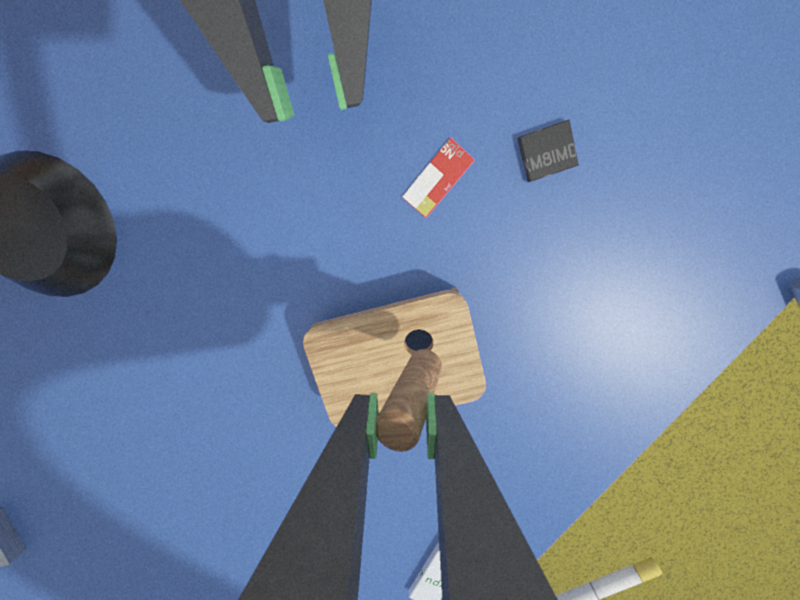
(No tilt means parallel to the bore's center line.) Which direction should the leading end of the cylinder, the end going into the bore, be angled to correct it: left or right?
left
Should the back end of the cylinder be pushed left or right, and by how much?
Right, 13°
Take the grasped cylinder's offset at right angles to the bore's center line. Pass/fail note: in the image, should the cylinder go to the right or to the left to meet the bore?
To the left
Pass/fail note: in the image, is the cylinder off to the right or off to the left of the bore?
Off to the right
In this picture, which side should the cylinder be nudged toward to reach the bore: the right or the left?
It should be nudged toward the left.
